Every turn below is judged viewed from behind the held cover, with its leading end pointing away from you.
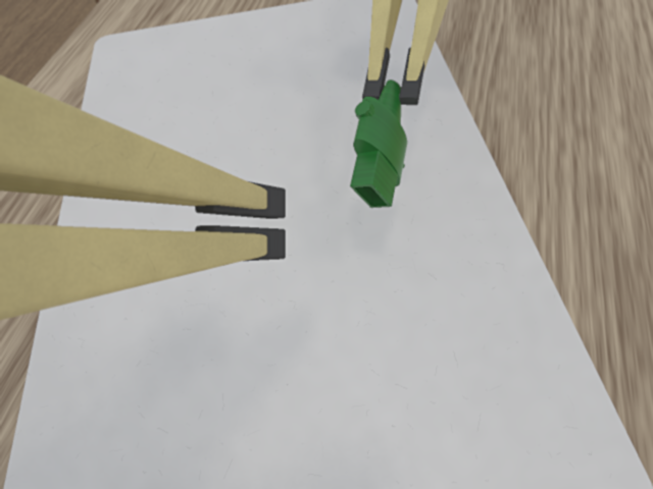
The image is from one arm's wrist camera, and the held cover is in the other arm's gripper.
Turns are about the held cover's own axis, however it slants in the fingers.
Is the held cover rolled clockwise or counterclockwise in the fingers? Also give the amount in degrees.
18 deg clockwise
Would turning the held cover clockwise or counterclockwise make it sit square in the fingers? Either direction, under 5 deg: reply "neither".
counterclockwise
